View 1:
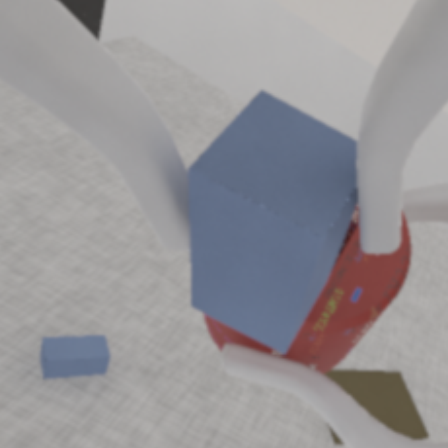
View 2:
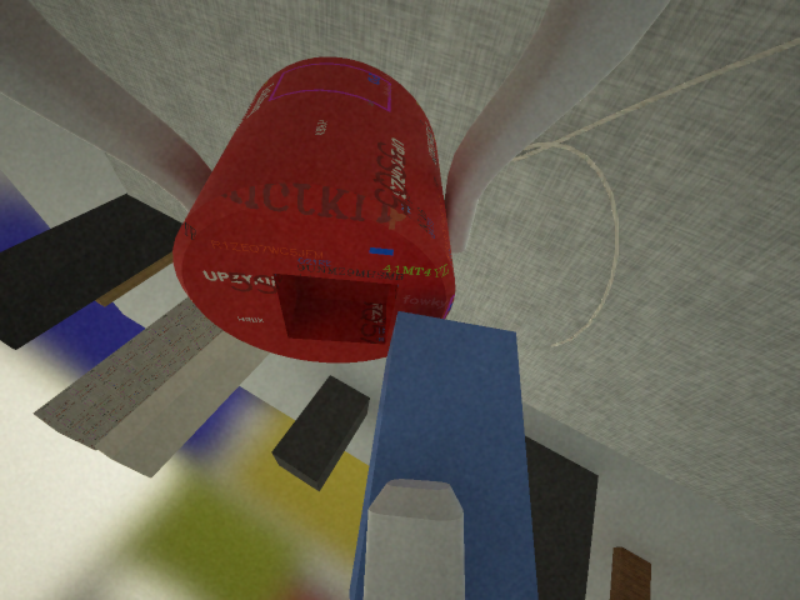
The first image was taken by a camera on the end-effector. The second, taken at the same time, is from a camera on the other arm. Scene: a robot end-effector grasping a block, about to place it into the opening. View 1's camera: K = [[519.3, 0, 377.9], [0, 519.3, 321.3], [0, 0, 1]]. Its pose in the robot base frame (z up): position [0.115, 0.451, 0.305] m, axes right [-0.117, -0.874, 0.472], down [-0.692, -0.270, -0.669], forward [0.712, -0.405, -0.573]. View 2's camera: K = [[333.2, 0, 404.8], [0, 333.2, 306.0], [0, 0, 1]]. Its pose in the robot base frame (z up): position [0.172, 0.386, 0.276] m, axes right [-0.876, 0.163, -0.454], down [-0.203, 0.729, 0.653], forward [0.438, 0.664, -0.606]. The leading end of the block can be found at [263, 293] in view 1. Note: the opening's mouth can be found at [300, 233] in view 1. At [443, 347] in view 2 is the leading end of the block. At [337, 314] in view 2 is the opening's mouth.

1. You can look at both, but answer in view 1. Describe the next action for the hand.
Swing the block's rear end 7.6 degrees closer to the camera, pivoting on its tip. Move the block 3.9 mm right and 18.6 mm farther from the camera. Then slide it straight in.
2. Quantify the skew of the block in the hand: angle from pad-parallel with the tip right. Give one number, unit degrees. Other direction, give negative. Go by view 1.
-16.9
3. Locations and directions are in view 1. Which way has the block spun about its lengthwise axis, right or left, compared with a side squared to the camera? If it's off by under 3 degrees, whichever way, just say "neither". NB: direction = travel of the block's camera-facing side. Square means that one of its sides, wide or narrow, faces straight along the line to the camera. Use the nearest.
Left
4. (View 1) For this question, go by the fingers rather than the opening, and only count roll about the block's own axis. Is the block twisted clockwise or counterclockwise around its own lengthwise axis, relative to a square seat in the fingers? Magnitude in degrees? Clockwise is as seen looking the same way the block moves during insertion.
Clockwise, 20.9 degrees
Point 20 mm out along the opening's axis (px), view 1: [317, 179]
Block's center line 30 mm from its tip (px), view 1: [285, 185]
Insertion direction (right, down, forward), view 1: [-0.29, 0.34, 0.90]
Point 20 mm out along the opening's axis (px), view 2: [323, 426]
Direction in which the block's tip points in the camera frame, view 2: [0.11, -0.82, 0.56]
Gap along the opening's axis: 6.1 mm
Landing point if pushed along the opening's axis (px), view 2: [440, 319]
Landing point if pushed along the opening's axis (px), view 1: [260, 305]
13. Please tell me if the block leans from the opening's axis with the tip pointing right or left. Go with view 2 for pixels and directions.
Right
